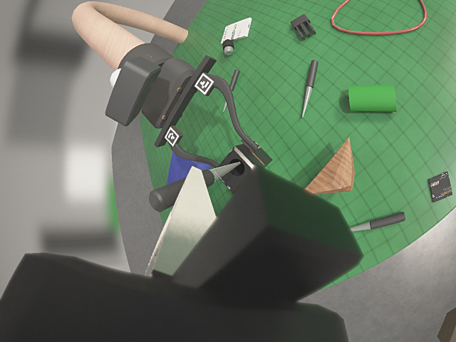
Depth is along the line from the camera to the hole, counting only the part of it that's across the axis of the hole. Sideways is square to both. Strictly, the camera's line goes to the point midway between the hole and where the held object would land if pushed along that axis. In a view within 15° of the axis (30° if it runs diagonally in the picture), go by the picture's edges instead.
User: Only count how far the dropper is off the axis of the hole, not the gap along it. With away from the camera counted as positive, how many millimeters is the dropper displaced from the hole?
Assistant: -5.3 mm
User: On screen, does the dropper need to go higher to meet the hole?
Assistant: No
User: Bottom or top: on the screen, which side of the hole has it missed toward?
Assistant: top
